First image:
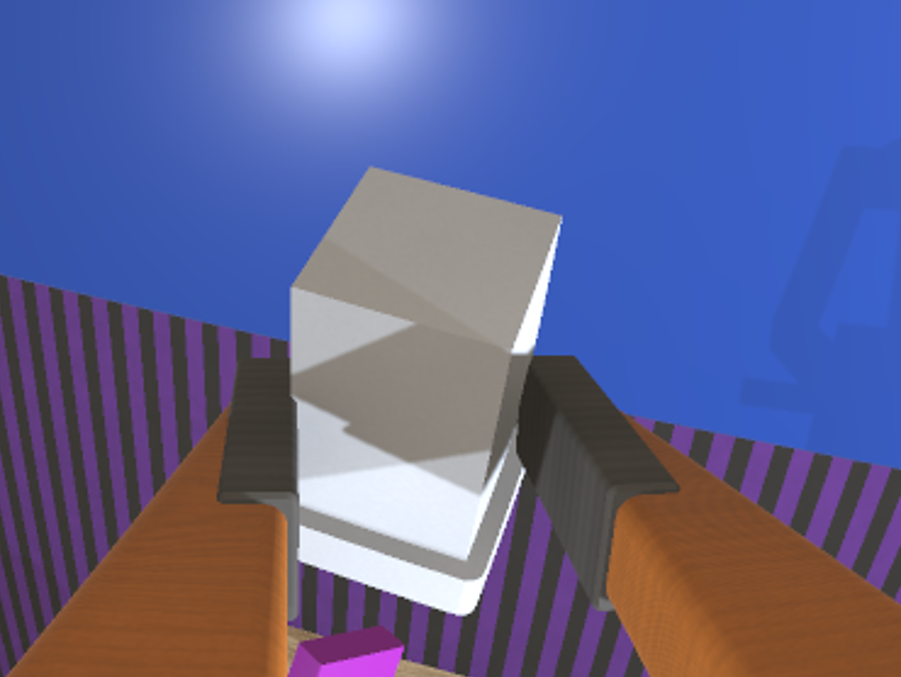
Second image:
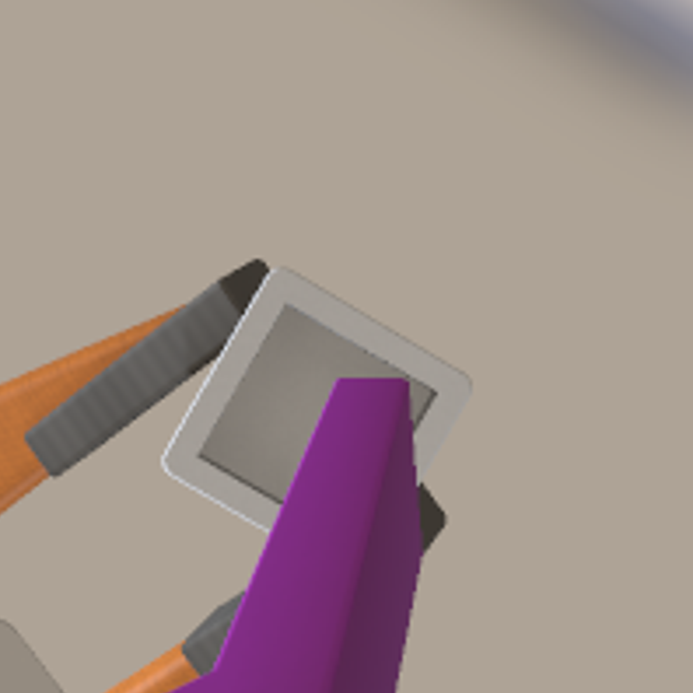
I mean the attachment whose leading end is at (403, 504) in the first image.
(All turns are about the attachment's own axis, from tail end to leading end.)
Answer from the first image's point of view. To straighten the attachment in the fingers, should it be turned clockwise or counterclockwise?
counterclockwise
